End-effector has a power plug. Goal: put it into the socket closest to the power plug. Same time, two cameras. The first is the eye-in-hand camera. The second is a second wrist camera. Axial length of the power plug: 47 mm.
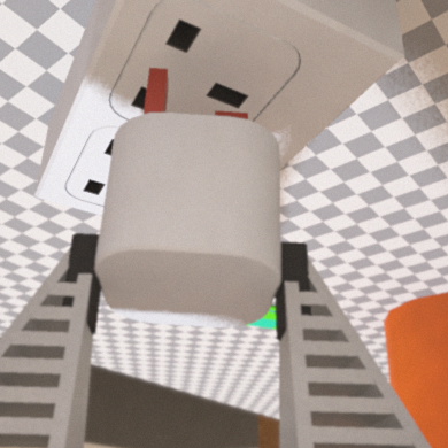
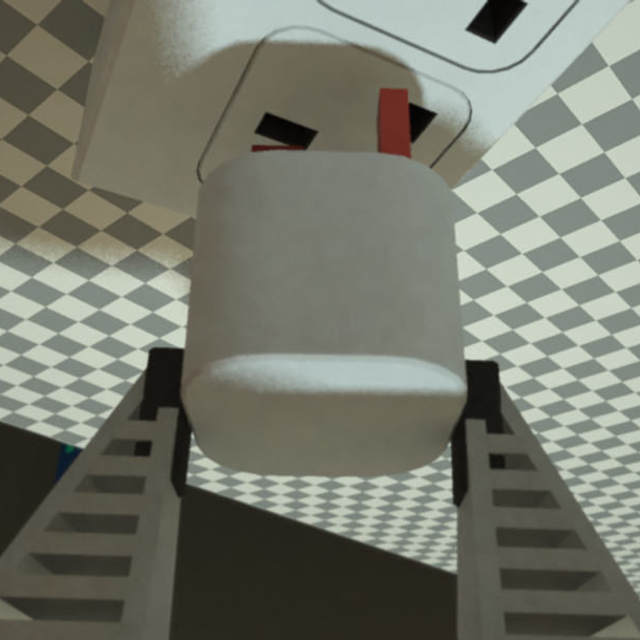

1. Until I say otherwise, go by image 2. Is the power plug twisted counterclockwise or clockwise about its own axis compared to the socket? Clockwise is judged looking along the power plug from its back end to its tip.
counterclockwise
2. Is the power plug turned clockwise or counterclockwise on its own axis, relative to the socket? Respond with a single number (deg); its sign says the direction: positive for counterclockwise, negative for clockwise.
24
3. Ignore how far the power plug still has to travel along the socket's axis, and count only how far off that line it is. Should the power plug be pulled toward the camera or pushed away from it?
pushed
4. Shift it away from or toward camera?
Away
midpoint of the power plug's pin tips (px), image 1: [200, 113]
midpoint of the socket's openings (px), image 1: [199, 84]
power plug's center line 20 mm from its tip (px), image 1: [195, 182]
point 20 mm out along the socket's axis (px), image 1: [196, 152]
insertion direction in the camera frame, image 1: [0.04, -0.90, 0.43]
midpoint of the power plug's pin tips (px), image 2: [325, 153]
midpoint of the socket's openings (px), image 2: [327, 147]
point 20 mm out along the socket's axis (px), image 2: [325, 246]
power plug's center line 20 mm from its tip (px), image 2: [324, 258]
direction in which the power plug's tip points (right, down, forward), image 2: [-0.01, -0.90, 0.43]
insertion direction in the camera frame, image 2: [0.01, -0.90, 0.43]
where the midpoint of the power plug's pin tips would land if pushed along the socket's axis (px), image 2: [326, 128]
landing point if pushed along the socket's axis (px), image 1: [200, 97]
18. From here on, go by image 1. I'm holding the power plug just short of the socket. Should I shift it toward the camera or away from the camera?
I should shift it toward the camera.
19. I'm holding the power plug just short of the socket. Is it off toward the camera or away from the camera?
It's off away from the camera.
